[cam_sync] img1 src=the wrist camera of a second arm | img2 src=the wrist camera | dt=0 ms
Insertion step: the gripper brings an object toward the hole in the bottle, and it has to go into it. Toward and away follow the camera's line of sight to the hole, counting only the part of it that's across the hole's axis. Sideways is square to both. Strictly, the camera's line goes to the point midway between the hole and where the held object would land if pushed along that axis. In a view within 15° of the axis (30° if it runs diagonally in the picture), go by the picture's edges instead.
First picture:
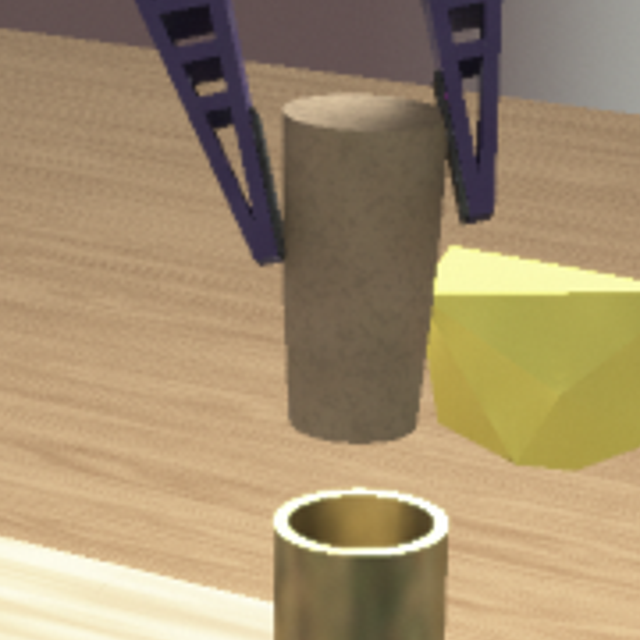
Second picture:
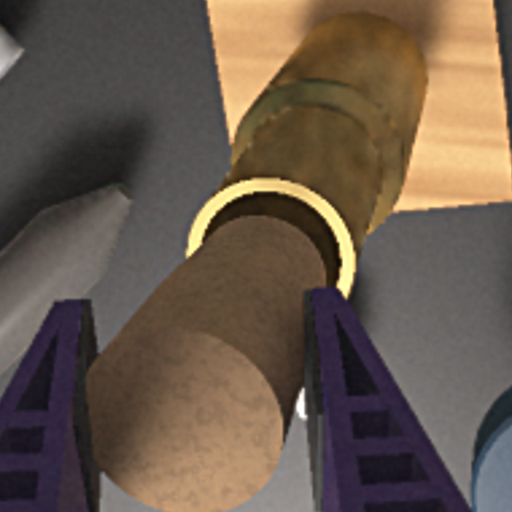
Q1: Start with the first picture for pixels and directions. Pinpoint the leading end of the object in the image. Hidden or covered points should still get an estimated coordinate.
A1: [352, 421]

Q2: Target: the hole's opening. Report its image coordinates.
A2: [361, 521]

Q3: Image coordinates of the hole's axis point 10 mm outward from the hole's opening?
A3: [363, 438]

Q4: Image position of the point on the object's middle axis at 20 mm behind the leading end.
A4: [360, 246]

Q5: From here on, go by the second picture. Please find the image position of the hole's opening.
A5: [270, 259]

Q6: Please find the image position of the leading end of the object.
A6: [261, 278]

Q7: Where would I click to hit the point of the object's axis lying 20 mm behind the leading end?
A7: [218, 353]

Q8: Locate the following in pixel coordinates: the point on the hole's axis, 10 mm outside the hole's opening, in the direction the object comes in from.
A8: [254, 290]

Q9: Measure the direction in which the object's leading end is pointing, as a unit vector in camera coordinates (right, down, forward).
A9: [0.21, -0.37, 0.91]

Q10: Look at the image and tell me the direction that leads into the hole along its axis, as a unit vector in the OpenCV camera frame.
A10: [0.19, -0.37, 0.91]

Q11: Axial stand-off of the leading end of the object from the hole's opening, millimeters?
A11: 13 mm

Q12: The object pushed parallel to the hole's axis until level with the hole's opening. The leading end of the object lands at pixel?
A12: [280, 238]

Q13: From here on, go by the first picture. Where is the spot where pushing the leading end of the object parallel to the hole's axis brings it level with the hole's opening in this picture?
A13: [351, 530]

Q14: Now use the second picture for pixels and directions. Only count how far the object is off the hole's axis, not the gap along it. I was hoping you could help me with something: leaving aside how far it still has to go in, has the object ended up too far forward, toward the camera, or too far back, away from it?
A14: forward

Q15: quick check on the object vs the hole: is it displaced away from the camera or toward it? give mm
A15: toward the camera, 3 mm

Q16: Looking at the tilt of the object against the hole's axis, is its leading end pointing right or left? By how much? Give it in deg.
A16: 1° right

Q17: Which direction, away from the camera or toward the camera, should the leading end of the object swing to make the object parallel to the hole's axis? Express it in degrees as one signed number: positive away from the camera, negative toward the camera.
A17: 1

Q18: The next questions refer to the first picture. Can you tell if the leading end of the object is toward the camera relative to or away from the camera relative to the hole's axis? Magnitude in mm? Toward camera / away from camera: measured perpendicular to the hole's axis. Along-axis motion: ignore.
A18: 3 mm toward

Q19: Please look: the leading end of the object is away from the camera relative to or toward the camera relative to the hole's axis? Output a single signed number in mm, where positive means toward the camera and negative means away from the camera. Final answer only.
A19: 3
